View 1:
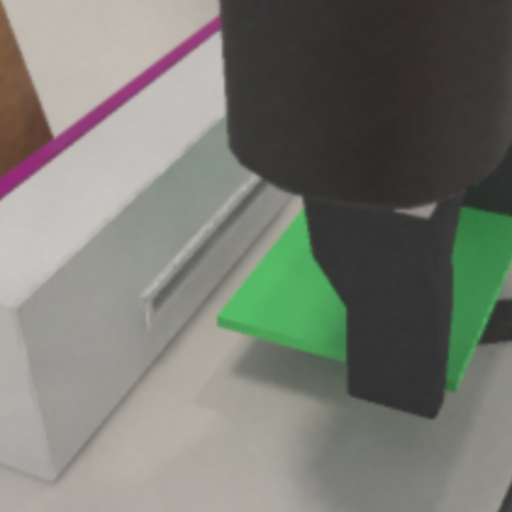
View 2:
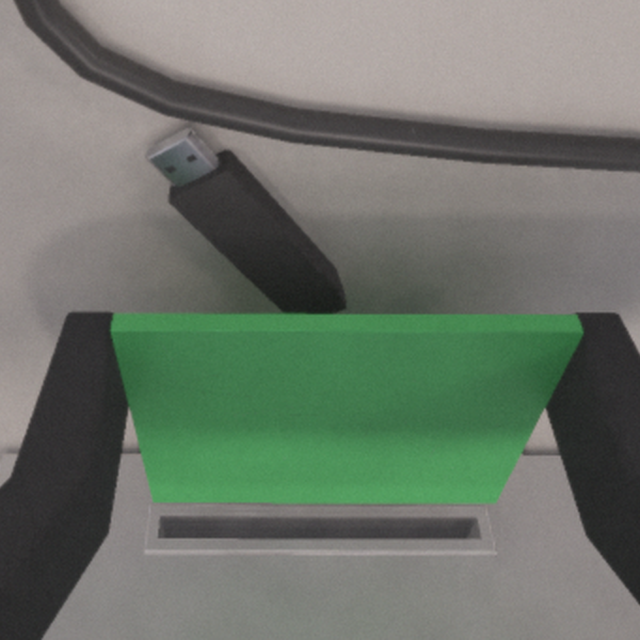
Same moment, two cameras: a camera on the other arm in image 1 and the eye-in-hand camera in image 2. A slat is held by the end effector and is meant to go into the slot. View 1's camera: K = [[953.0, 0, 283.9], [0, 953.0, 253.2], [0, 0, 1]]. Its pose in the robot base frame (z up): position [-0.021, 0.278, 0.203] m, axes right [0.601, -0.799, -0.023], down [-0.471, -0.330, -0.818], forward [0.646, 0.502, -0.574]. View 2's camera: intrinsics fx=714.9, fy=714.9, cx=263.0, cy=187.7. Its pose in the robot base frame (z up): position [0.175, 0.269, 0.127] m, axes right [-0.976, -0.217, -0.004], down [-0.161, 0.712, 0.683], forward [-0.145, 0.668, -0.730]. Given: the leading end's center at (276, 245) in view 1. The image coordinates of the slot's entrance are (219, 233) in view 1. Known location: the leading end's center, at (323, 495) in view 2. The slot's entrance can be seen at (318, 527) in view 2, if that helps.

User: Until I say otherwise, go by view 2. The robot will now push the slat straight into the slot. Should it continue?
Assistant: Yes. It's lined up and straight, so slide it straight in.
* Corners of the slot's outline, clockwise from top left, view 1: (273, 165), (274, 179), (153, 315), (151, 299)
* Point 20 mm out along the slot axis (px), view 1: (290, 249)
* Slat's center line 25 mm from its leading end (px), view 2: (331, 431)
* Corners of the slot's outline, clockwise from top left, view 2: (159, 515), (477, 516), (481, 539), (157, 538)
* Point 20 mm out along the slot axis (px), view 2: (324, 484)
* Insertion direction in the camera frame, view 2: [0.00, 0.73, 0.68]
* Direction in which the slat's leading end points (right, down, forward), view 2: [0.00, 0.73, 0.68]
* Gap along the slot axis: 16 mm
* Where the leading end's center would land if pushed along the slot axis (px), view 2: (319, 529)
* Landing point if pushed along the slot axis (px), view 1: (219, 231)
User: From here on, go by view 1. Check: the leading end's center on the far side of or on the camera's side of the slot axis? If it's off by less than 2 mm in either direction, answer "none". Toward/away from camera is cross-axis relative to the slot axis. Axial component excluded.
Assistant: none
